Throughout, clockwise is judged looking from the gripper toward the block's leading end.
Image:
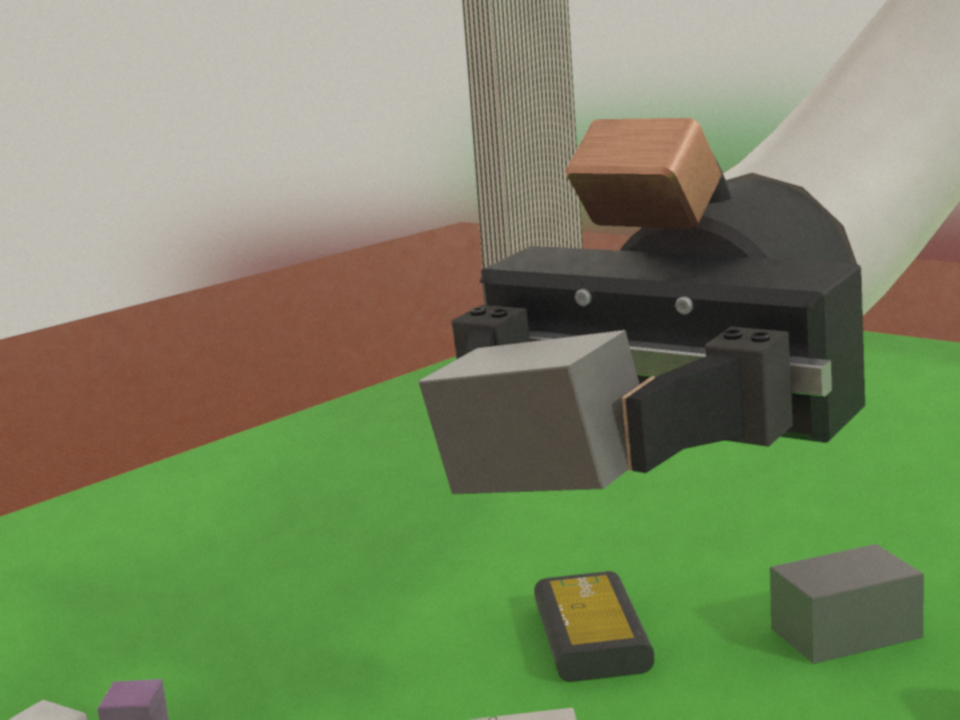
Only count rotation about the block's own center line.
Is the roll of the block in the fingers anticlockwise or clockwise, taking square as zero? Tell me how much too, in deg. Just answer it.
11° clockwise
